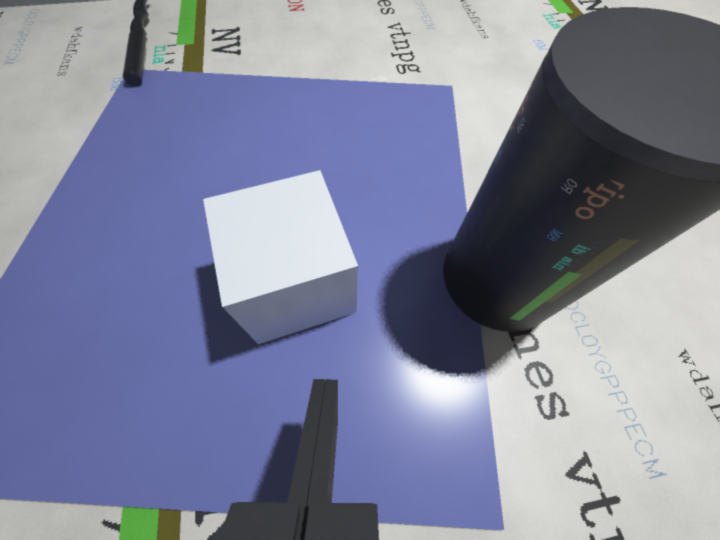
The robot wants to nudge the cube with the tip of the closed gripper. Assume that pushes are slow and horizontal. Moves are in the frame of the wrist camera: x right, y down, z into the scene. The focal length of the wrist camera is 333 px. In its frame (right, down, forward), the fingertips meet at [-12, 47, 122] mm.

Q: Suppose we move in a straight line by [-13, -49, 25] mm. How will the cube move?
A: It slides, and turns counterclockwise by about 10° (seen from above).
